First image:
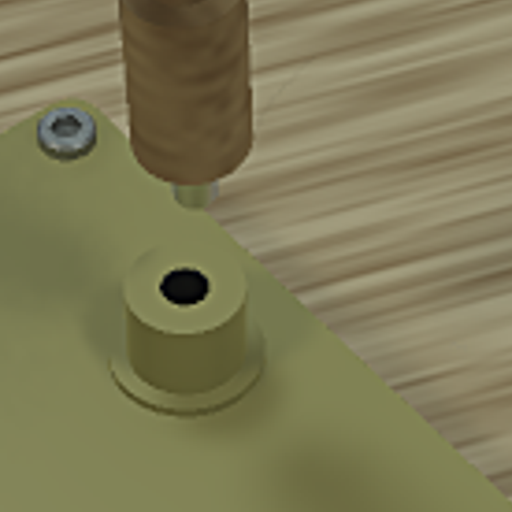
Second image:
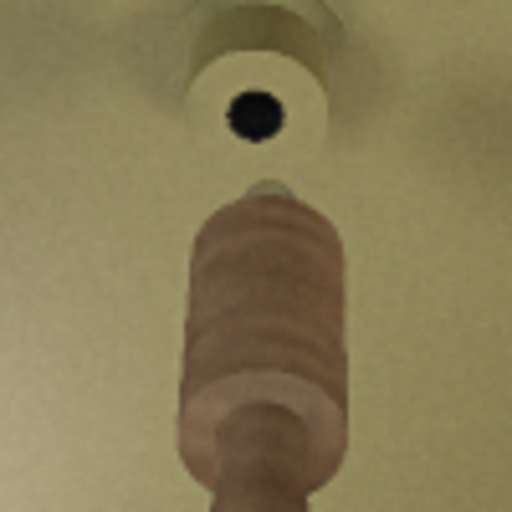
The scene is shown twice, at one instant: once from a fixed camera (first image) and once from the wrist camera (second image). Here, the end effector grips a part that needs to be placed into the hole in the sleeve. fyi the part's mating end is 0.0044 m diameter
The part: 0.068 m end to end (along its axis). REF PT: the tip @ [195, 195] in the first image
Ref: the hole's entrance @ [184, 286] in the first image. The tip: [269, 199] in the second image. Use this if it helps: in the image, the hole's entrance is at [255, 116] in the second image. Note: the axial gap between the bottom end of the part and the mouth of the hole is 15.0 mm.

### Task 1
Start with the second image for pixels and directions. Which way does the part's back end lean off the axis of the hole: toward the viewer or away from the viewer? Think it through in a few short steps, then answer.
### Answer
If it were straight, the part would be seen about 29° from end-on
It's seen about 32° from end-on
Its back end leans 32 - 29 = 3° away from the viewer, so its tip points toward the viewer
Answer: Away
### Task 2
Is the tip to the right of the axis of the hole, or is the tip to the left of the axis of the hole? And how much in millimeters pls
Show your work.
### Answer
Tip at [269, 199], hole at [255, 116]
Gap along the axis ≈ 15.0 mm
Pushed straight in, it lands at [274, 116]
Its miss has a component of 18.3 px to the right
Scale that way ≈ 11.46 px/mm
Offset = 18.3 / 11.46 = 1.6 mm
Answer: Right, 1.6 mm
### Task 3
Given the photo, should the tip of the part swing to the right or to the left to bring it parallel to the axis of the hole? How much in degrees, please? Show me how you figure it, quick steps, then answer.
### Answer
Tip at [269, 199]
30 mm back along its center line: [262, 426]
If it were straight, that would be at [259, 406]
The difference has a component of 4.8 px to the right
At about 14.23 px/mm, that's 4.8 / 14.23 = 0.3 mm
Its back end leans asin(0.3 / 30) = 1° that way, so its tip points to the left
Answer: Right, 1°
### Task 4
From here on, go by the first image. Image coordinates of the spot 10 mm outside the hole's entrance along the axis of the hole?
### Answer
[183, 222]
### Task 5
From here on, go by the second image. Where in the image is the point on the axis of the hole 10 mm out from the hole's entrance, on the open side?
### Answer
[252, 170]
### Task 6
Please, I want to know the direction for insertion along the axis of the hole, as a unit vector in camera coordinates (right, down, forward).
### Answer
[0.01, -0.52, 0.85]
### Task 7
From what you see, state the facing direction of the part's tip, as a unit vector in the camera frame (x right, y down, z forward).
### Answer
[0.00, -0.57, 0.82]
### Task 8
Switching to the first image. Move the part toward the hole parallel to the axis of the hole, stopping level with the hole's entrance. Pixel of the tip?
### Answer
[197, 293]
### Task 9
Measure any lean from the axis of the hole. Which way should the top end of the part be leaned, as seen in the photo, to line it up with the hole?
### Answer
Right
